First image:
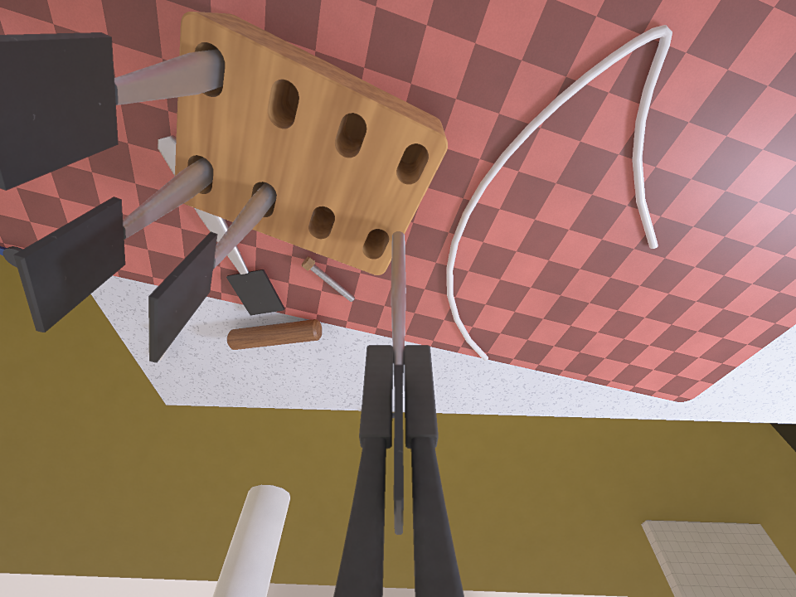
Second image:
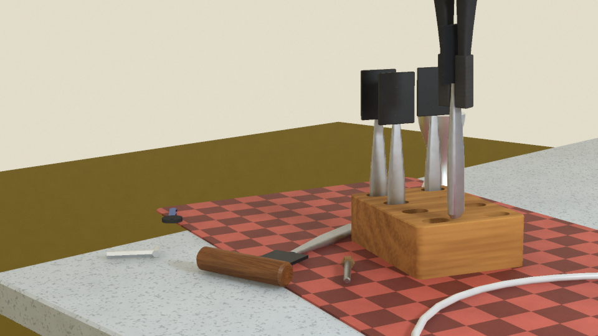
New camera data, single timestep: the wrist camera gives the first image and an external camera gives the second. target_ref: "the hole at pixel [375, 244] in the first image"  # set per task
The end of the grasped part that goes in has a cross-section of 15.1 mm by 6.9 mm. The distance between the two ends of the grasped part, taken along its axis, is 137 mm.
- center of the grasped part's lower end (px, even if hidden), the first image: (398, 239)
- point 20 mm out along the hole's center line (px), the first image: (372, 263)
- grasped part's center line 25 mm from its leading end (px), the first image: (398, 265)
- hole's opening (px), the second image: (436, 220)
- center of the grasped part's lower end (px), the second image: (455, 217)
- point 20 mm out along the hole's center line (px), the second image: (436, 193)
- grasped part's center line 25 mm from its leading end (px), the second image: (455, 183)
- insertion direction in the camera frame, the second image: [0.02, 0.98, 0.18]
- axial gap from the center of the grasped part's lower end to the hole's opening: 3.6 mm
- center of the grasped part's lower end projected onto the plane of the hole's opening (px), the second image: (455, 222)
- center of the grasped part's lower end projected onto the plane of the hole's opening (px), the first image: (398, 236)
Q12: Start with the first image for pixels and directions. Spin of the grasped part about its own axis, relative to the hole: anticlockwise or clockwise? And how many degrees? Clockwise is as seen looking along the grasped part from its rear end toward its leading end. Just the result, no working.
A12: 24 deg anticlockwise
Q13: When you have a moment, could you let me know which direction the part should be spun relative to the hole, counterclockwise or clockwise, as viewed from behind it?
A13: Clockwise
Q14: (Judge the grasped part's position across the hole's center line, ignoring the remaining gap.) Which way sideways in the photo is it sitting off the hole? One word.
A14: right
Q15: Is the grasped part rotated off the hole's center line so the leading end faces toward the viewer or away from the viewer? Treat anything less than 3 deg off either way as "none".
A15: toward
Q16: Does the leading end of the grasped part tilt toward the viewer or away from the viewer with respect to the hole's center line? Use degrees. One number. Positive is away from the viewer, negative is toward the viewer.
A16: -4
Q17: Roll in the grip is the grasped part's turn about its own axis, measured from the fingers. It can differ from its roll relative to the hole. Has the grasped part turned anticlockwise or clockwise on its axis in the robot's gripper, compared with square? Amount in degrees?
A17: 0 deg
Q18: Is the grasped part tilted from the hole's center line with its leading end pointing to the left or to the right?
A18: left
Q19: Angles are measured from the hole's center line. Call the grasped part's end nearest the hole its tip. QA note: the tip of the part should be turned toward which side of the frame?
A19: Right
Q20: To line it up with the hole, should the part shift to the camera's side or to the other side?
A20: the other side
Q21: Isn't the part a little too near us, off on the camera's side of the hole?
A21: Yes
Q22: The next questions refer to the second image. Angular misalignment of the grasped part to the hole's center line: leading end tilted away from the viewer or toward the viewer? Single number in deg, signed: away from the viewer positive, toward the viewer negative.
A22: 4
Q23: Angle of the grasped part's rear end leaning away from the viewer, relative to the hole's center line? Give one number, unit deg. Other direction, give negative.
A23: -4
